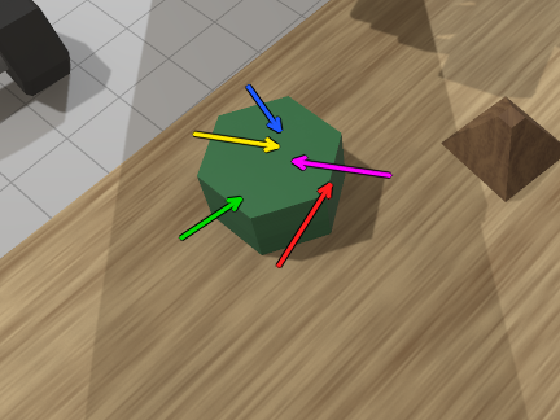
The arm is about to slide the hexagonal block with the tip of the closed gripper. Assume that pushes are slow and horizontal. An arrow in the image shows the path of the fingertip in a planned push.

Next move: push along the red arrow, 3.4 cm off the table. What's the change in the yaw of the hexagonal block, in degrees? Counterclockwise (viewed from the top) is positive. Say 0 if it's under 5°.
30

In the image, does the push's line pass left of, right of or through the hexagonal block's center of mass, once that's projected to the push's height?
Right of it

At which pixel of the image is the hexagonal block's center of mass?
(275, 175)

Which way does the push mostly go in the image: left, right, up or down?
up
